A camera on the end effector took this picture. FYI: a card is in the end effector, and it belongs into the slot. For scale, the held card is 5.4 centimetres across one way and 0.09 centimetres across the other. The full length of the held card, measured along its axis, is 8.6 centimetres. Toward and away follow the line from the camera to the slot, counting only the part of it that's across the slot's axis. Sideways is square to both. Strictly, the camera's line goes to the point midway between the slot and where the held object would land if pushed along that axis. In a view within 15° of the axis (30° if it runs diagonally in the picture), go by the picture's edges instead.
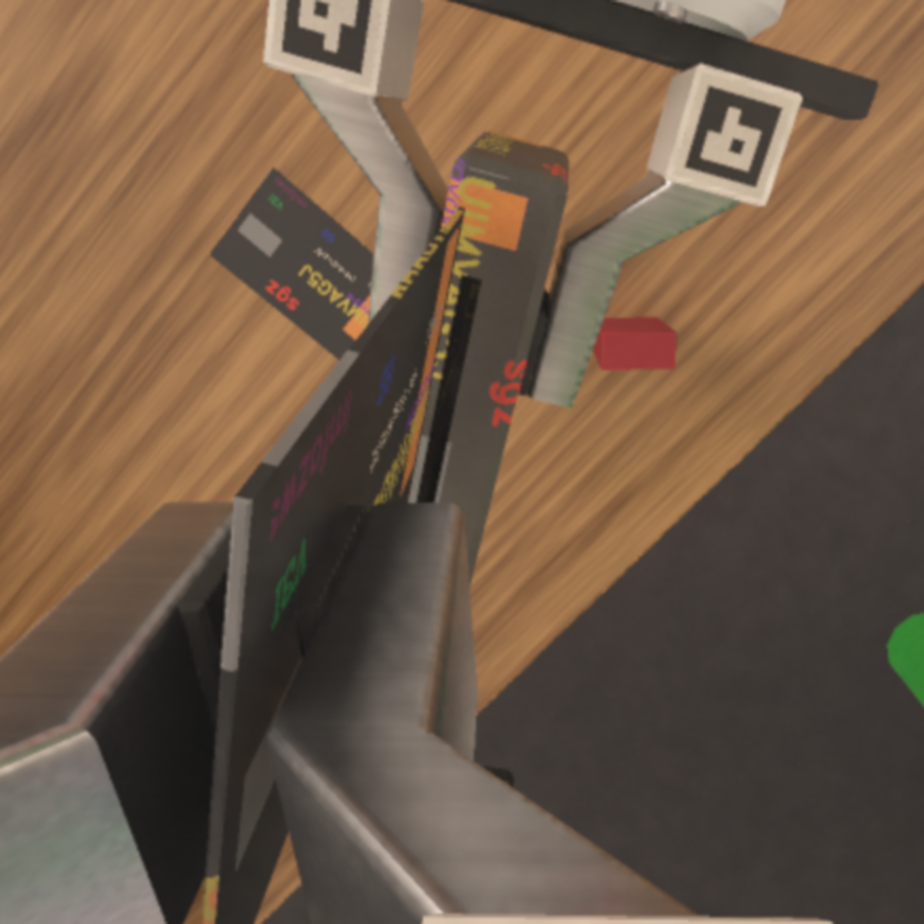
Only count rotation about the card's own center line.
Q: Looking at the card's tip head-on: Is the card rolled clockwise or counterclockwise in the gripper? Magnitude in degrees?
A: counterclockwise, 15.2°
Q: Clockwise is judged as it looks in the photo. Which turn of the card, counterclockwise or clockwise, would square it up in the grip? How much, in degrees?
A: counterclockwise, 15.2°
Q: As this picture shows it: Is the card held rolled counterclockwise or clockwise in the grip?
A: clockwise
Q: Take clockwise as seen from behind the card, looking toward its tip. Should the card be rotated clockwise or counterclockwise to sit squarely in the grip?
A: counterclockwise
